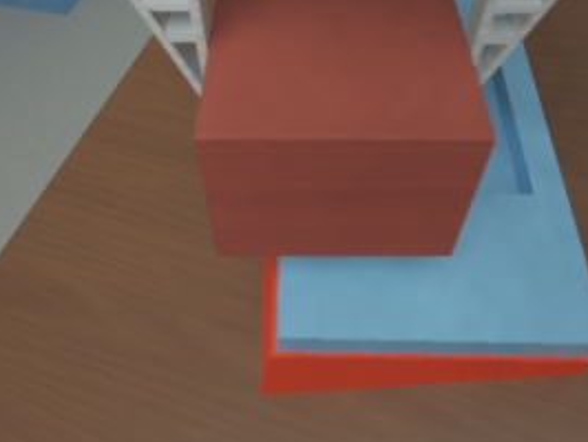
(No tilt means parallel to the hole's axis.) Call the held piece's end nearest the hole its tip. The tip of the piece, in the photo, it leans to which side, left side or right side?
right
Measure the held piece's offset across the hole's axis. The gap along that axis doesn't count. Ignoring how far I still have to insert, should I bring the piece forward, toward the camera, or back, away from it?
I should bring it back.
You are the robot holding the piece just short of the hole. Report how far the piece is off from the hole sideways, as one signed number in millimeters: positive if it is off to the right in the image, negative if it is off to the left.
-21.0 mm
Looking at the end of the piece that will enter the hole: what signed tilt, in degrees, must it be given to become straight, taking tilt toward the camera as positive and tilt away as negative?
-5°
